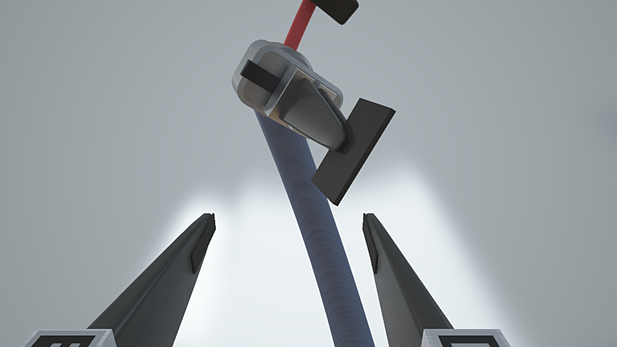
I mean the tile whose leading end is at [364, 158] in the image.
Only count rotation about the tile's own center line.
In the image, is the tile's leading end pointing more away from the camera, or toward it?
toward
